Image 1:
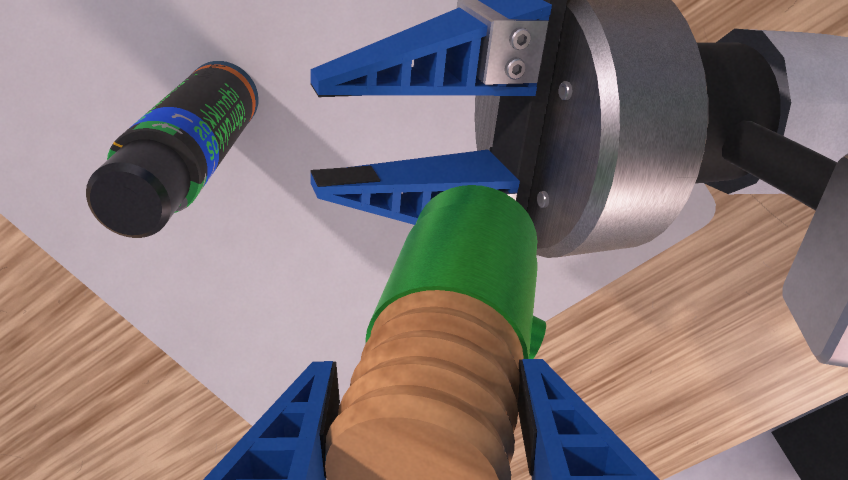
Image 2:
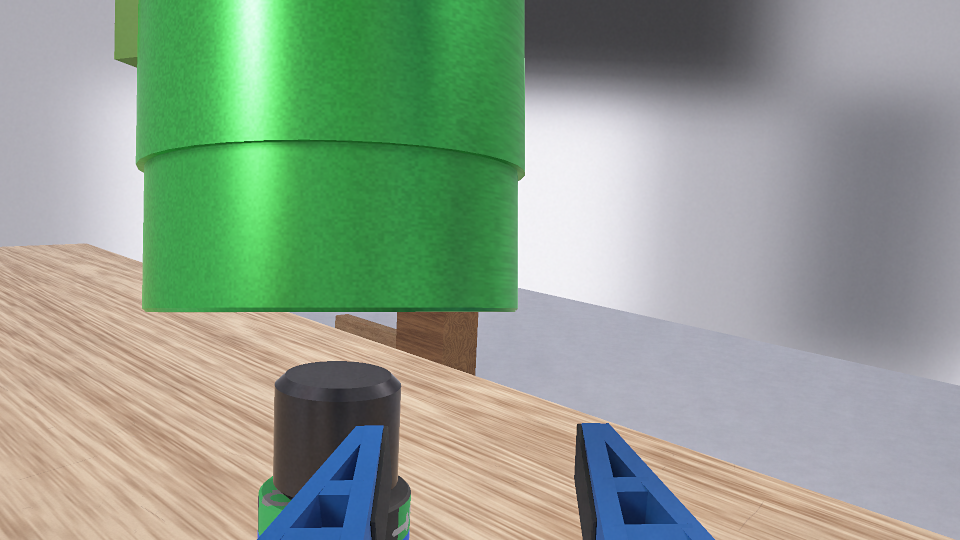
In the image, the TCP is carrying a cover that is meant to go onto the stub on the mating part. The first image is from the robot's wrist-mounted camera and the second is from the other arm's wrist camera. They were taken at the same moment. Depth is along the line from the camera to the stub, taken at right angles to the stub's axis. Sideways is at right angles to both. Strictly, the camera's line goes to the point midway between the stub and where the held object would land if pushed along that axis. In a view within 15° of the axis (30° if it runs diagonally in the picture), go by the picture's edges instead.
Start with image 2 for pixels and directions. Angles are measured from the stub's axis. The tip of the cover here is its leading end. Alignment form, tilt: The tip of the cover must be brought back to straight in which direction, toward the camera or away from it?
The tip must be brought back 11.3° away from the camera.

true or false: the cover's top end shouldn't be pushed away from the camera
true
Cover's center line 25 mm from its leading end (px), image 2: [337, 24]

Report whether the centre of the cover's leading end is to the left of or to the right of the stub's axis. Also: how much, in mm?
Left, 1 mm
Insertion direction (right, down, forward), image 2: [-0.05, 0.99, 0.14]
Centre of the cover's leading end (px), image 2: [336, 312]
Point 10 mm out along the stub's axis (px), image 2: [340, 325]

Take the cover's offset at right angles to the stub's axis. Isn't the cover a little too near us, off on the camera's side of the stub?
Yes
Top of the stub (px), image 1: [126, 204]
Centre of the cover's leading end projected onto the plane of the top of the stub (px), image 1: [467, 188]

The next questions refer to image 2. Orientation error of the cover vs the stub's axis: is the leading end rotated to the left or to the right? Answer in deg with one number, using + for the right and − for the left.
1.2
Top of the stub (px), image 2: [338, 374]
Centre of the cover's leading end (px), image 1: [475, 240]
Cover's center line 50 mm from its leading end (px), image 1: [441, 368]
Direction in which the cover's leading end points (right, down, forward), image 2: [0.00, 1.00, -0.05]
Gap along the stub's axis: 33 mm
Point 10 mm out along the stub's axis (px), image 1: [112, 218]
